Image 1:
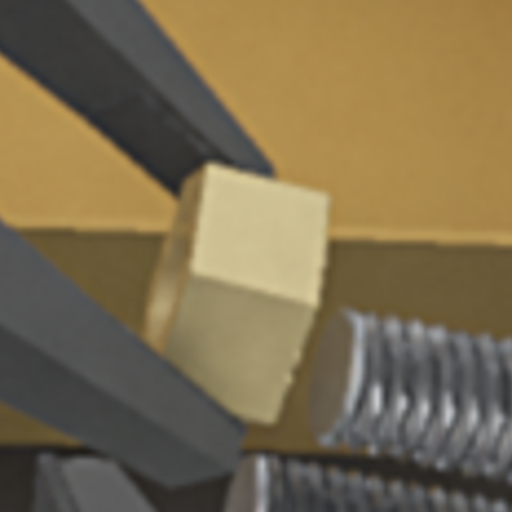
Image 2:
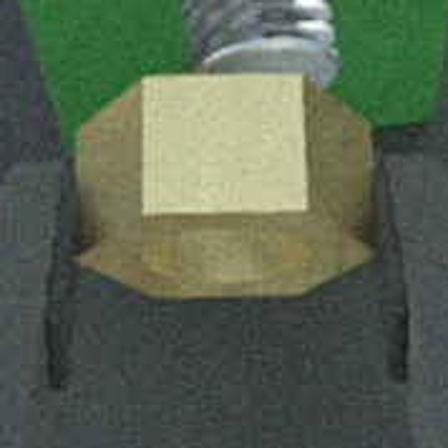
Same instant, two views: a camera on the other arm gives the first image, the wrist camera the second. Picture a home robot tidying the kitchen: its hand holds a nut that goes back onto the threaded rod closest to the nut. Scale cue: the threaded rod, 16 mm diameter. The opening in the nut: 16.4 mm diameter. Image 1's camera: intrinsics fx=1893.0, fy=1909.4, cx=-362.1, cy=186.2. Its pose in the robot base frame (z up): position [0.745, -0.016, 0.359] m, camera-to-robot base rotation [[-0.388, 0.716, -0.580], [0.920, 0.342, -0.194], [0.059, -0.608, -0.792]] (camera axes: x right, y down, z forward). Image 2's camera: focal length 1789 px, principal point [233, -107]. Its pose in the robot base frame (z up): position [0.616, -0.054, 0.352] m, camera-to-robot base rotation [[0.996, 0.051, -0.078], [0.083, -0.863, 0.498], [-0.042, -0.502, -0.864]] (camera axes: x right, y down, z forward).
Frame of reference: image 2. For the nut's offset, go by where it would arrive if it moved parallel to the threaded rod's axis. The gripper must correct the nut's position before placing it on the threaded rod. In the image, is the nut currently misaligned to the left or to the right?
To the left

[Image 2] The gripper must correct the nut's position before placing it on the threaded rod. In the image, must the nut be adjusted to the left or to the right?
To the right

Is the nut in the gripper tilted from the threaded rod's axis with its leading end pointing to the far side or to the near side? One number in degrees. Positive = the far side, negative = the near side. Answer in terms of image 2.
-0.8

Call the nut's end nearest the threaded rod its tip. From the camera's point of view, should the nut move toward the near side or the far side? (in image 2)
Toward the far side.

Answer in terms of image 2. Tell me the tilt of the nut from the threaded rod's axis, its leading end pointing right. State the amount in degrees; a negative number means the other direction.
5.7

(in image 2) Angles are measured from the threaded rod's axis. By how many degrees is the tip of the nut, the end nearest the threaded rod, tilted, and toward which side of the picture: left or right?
5.7° to the right
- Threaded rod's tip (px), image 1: [330, 375]
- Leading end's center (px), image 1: [288, 313]
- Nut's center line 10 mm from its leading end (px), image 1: [200, 289]
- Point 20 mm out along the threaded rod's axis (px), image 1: [153, 339]
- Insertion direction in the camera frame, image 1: [0.98, 0.19, -0.07]
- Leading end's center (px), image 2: [223, 124]
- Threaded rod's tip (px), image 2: [265, 79]
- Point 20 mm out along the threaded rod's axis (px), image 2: [291, 266]
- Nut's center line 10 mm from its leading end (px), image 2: [225, 220]
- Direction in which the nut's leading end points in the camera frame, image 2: [-0.02, -0.87, 0.49]
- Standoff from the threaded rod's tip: 6 mm
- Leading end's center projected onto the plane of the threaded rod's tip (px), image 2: [217, 72]
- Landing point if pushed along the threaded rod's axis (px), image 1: [339, 323]
